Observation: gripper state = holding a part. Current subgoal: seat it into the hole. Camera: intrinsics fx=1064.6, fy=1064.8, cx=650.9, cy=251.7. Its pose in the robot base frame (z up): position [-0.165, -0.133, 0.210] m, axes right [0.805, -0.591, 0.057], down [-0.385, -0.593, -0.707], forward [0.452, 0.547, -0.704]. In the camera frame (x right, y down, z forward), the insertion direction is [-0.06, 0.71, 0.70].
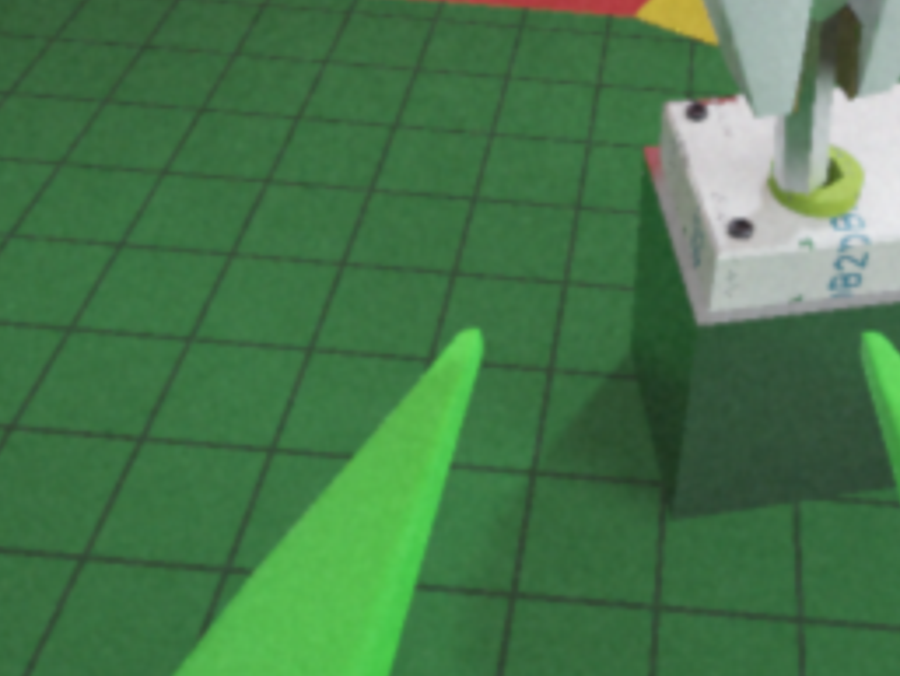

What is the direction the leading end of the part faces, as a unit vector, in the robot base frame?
[0.10, -0.05, -0.99]

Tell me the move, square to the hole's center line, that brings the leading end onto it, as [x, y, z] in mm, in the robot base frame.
[5.0, 0.4, 0.0]

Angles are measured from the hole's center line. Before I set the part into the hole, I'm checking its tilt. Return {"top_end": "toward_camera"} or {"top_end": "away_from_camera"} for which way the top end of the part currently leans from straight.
{"top_end": "toward_camera"}

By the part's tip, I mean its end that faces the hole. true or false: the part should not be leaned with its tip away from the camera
true

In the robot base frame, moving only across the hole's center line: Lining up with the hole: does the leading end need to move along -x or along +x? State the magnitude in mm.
+x, 5 mm

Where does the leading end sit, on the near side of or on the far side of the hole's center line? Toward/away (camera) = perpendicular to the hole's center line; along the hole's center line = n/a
Near side

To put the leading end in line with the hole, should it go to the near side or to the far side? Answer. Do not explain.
Far side

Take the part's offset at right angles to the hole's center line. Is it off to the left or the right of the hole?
left

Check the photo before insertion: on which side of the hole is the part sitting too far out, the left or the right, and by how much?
The left, 3 mm

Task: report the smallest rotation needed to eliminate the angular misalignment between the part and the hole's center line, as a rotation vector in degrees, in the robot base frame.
[3, 6, 0]
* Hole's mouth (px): (817, 170)
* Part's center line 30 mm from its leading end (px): (807, 39)
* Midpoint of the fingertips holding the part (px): (805, 77)
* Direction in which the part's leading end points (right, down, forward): [0.05, 0.69, 0.72]

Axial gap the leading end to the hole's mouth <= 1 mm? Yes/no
Yes
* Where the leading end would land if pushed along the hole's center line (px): (798, 181)
